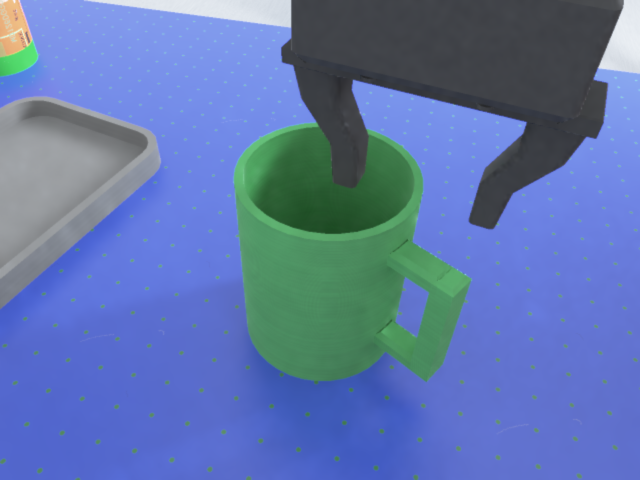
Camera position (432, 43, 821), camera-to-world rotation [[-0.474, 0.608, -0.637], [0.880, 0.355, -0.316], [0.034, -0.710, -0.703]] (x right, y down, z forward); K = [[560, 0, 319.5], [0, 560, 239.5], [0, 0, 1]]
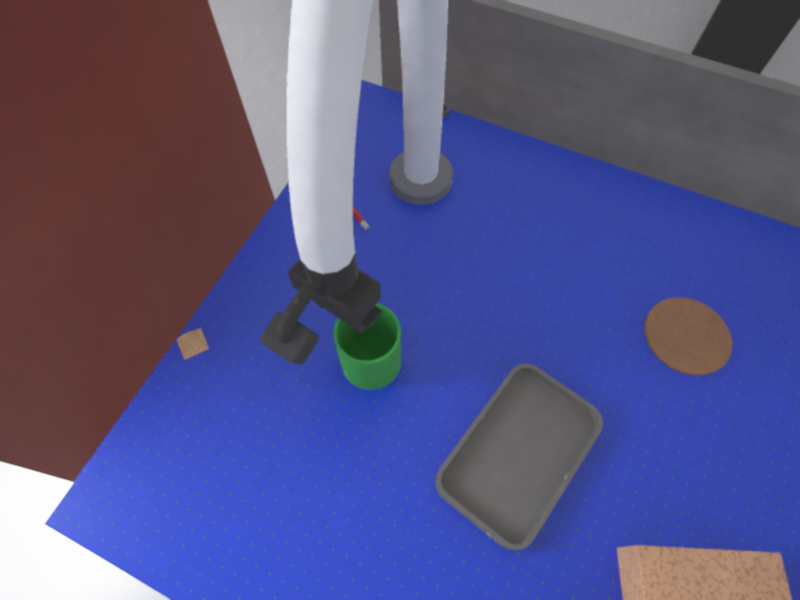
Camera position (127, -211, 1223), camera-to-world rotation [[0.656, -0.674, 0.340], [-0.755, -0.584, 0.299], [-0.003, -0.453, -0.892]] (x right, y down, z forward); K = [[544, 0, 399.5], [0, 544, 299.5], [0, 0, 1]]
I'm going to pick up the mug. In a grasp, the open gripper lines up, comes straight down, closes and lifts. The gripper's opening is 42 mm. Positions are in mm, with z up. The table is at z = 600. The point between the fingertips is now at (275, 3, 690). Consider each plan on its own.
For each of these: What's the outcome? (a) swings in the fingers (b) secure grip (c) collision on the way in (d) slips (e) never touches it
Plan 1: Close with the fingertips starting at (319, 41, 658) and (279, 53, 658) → e
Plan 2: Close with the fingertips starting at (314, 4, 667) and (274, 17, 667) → b
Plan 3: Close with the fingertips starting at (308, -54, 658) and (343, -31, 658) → c
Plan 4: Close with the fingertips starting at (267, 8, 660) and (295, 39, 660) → c
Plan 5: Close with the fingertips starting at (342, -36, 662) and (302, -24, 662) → b
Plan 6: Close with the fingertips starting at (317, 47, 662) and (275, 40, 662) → e
